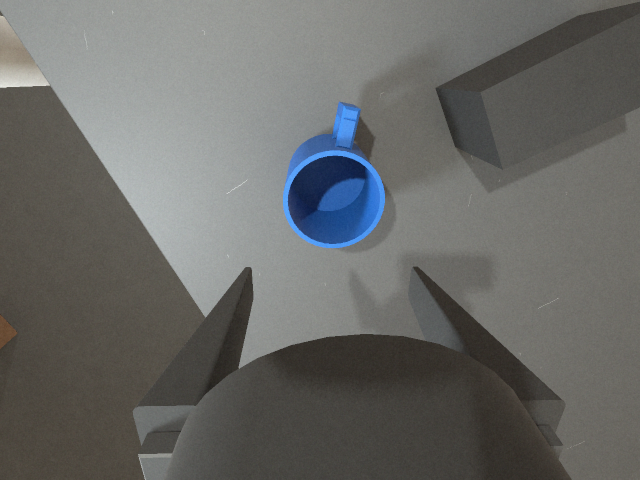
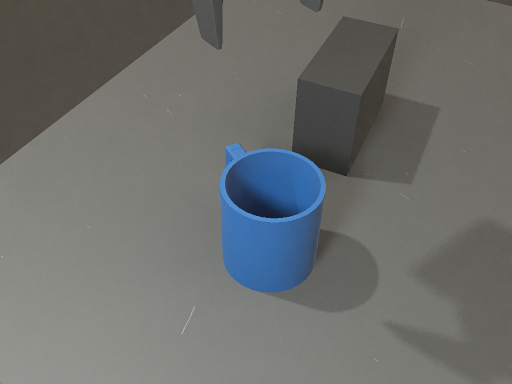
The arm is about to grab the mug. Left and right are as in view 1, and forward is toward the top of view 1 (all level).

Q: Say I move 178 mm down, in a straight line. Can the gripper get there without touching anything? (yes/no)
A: no

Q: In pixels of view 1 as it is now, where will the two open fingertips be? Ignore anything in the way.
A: (280, 175) and (357, 175)

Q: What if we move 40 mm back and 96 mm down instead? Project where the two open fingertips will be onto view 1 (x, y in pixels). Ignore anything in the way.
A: (275, 261) and (369, 261)

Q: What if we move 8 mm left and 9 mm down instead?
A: (237, 271) and (386, 271)

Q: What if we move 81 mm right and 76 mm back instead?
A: (425, 411) and (553, 409)

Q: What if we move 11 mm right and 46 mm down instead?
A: (286, 237) and (409, 237)
